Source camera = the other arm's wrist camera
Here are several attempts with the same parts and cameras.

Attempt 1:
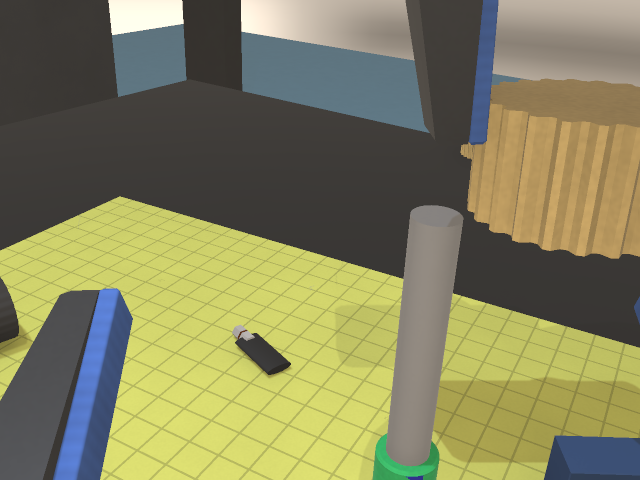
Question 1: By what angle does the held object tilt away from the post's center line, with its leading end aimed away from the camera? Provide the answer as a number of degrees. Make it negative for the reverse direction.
-2
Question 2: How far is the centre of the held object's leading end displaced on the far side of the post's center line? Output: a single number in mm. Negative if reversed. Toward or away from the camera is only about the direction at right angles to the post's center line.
-16.6
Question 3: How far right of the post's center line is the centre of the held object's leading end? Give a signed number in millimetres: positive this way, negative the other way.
18.7
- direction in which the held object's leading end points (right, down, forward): [-0.01, 0.92, 0.40]

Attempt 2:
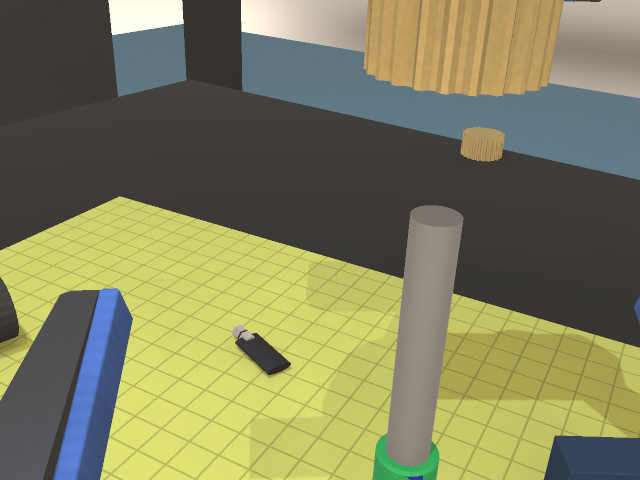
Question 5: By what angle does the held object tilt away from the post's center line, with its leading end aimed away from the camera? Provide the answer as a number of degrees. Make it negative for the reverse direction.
0
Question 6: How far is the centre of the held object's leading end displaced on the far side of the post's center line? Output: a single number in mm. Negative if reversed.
0.0
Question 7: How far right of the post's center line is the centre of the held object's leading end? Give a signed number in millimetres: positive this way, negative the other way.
0.0
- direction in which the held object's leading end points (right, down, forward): [-0.04, 0.89, 0.45]

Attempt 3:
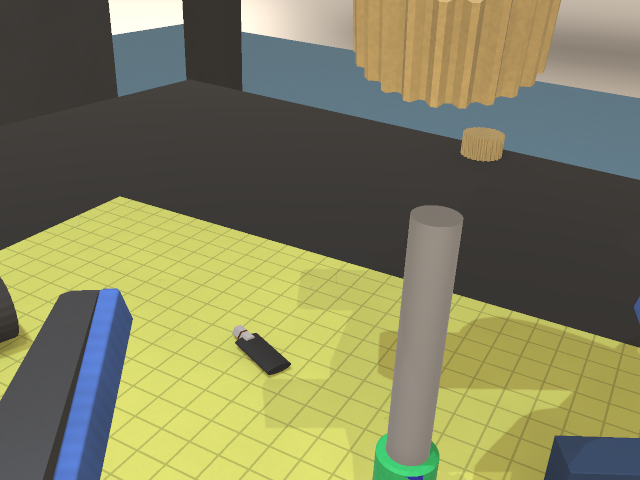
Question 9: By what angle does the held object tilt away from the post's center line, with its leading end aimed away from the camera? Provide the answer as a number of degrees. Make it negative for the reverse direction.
23
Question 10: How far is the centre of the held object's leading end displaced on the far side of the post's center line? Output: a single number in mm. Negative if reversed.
-3.4
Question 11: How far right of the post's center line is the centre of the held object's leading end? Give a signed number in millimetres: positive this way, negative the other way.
-1.2
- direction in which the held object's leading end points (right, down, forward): [0.05, 0.66, 0.75]

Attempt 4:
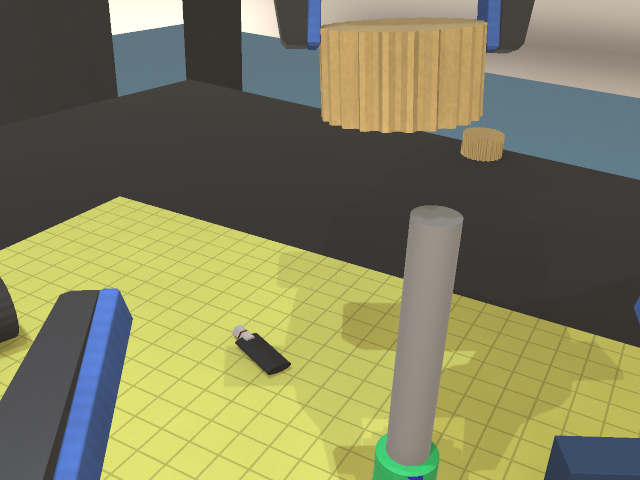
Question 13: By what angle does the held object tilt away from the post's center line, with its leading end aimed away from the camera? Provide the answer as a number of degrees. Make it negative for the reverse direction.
-4
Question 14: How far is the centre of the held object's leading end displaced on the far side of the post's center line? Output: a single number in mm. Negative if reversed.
10.4
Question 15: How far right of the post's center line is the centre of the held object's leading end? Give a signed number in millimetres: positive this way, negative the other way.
-7.7
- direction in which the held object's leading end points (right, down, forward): [0.04, 0.93, 0.38]

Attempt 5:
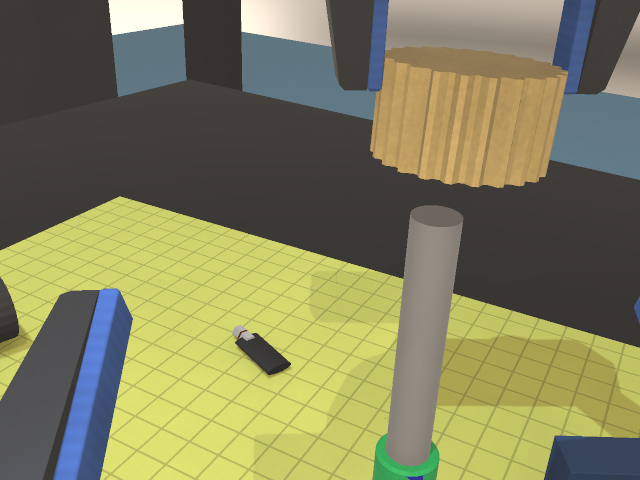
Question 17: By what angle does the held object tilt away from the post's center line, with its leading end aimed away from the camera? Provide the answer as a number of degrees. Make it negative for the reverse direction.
-3
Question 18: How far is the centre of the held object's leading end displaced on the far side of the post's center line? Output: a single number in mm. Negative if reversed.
-1.1
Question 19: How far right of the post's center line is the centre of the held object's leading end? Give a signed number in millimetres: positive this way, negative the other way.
2.0
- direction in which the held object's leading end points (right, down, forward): [-0.07, 0.91, 0.40]

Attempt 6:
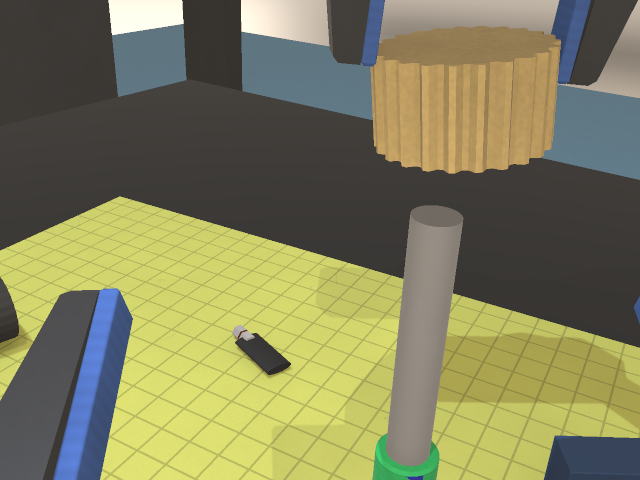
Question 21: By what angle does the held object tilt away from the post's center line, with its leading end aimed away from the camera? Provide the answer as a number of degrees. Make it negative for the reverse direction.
2
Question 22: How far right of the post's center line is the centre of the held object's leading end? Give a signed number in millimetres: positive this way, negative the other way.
2.3
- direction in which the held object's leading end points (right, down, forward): [0.08, 0.89, 0.46]
